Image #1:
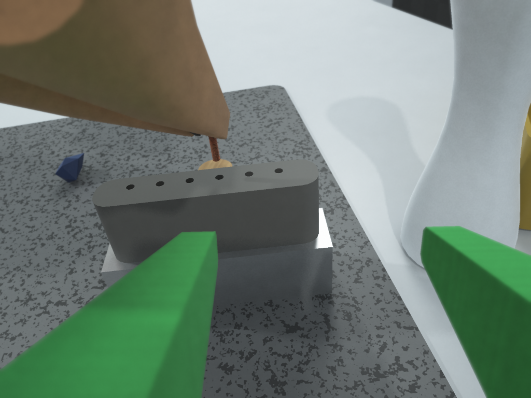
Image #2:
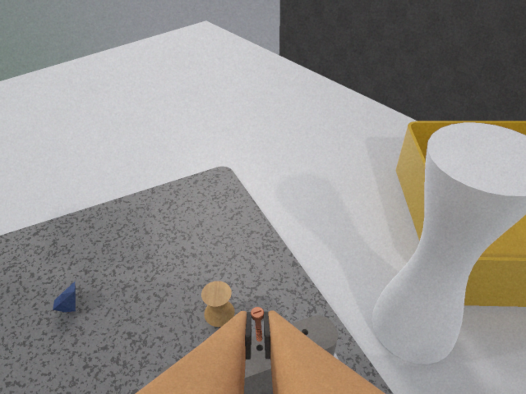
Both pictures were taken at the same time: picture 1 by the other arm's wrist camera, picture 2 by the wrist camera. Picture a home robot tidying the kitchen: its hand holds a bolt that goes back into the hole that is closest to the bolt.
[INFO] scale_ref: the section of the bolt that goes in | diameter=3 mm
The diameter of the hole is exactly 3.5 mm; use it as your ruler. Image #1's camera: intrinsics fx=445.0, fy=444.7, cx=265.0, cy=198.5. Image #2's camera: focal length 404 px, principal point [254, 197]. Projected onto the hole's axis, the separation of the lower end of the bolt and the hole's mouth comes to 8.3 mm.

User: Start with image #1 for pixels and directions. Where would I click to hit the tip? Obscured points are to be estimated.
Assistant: [216, 159]
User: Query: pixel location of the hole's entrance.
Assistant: [219, 177]
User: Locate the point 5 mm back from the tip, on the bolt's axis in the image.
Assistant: [214, 148]
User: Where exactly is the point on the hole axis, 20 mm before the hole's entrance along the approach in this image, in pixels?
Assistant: [211, 134]
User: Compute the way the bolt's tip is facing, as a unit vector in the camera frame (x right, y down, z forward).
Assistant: [0.09, 0.81, 0.58]
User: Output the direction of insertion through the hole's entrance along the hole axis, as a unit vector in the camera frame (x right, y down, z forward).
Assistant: [0.08, 0.78, 0.62]
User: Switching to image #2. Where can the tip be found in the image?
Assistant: [259, 339]
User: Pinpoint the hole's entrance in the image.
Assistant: [259, 347]
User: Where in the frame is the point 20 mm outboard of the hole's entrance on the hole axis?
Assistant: [258, 326]
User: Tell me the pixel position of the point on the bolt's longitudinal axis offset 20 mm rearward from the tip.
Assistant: [257, 315]
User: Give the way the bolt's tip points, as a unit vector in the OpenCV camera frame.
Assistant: [0.05, 0.76, 0.65]
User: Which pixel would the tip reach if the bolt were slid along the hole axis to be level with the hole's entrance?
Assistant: [259, 347]
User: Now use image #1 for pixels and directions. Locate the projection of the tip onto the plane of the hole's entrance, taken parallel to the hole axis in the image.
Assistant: [219, 176]
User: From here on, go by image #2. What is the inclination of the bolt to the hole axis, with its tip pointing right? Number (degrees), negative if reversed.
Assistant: +1.2
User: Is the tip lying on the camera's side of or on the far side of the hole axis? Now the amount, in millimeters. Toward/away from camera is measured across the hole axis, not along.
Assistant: far side, 0.2 mm
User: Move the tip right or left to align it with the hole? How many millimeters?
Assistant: 0.0 mm
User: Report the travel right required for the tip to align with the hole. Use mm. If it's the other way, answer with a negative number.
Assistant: 0.0
